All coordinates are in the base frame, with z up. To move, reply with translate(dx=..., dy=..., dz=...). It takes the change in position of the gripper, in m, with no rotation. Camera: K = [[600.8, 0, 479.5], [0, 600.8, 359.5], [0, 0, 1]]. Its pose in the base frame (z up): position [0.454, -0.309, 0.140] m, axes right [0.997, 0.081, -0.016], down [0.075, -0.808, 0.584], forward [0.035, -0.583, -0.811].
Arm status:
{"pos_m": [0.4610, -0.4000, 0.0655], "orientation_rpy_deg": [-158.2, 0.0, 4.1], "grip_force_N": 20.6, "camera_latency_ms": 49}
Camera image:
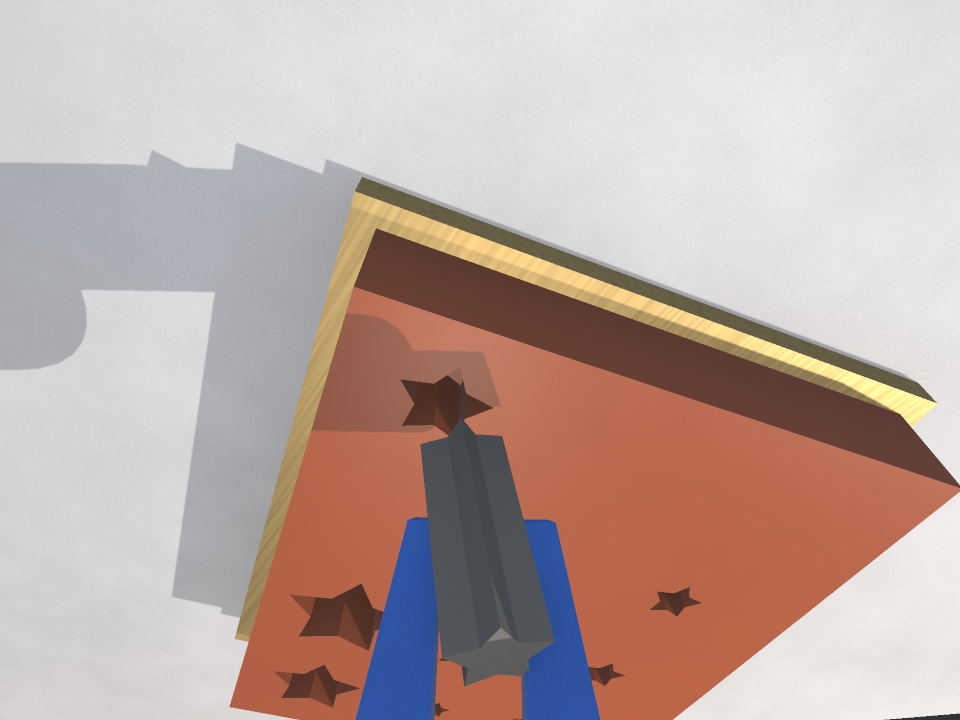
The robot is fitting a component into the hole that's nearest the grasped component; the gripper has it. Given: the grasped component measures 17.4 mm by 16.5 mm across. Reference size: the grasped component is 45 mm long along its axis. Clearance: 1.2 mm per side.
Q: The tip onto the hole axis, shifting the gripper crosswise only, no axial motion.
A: translate(dx=-0.0049, dy=0.0037, dz=0.0000)

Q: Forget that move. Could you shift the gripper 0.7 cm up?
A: translate(dx=0.0000, dy=0.0000, dz=0.0070)

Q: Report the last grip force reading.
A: 20.6 N
